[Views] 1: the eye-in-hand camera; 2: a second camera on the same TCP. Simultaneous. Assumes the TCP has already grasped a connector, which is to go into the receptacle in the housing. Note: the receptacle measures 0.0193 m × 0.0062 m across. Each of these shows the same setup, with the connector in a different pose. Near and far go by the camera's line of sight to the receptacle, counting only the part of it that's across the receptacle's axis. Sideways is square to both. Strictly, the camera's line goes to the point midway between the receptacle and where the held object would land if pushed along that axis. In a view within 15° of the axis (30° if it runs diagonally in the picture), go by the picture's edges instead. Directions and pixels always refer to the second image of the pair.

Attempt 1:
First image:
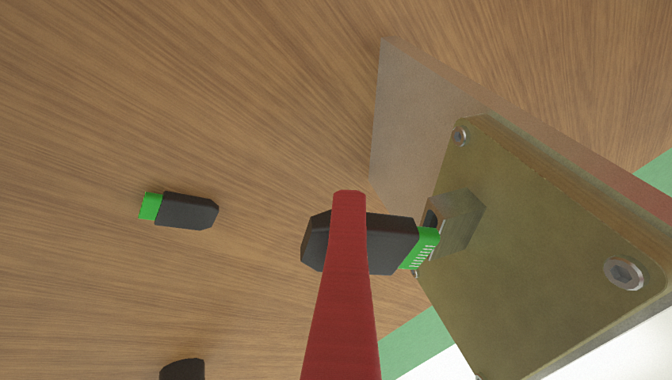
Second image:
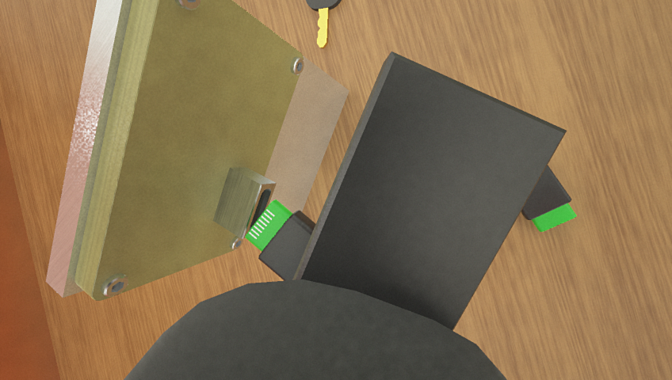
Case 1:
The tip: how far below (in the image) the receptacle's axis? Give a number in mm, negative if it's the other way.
2
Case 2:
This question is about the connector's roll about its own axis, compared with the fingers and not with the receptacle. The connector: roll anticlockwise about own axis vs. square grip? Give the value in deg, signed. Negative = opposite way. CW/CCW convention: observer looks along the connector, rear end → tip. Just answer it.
1
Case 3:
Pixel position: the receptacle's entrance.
(260, 210)

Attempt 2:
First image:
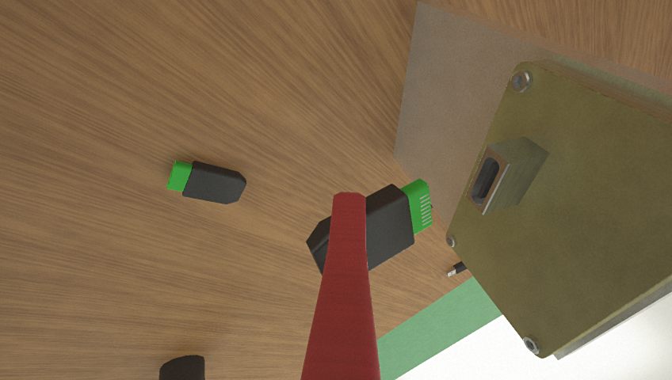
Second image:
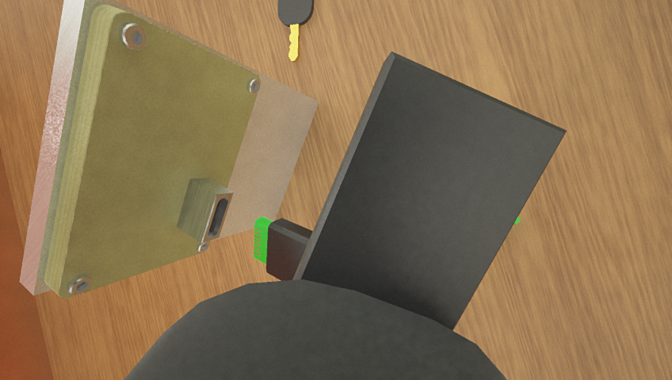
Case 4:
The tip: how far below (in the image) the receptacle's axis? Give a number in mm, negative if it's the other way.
-2
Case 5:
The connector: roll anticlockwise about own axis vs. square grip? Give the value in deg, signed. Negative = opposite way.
14
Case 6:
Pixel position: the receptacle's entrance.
(218, 217)
